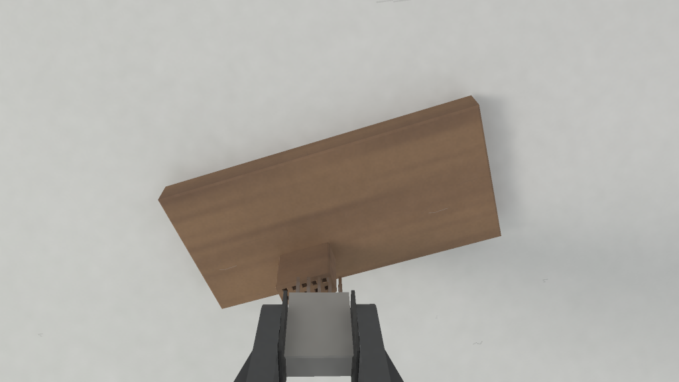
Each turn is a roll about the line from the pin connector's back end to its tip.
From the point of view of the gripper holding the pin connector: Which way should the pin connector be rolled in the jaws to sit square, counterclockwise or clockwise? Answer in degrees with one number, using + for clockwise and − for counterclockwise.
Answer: 0
